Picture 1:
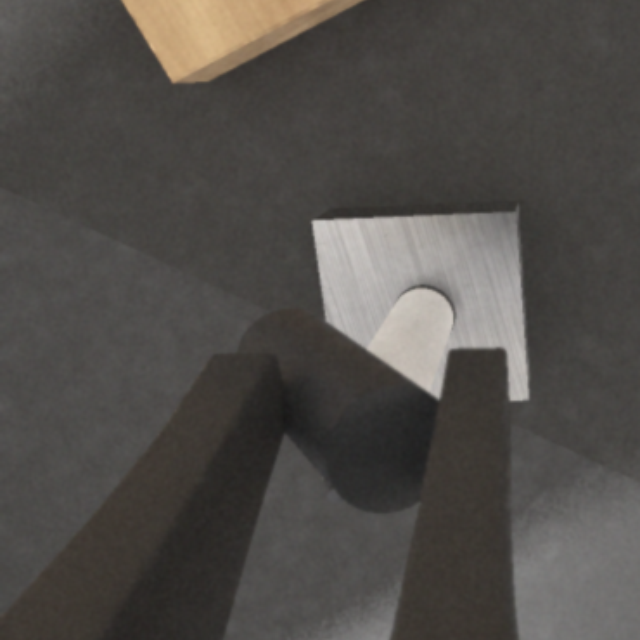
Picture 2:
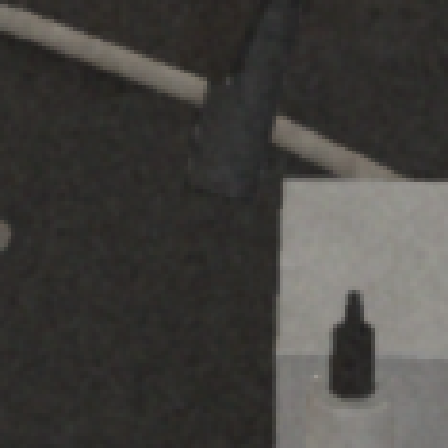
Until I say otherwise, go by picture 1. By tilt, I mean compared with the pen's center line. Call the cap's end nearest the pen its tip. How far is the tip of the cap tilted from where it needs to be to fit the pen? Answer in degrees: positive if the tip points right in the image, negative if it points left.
-29°
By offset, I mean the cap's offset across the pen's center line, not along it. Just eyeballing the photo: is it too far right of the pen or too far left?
It's too far left.
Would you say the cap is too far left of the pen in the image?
Yes
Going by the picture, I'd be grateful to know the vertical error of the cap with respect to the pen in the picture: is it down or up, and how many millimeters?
Up, 20.2 mm
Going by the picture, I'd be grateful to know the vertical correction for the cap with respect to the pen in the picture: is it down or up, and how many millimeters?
Down, 20.2 mm
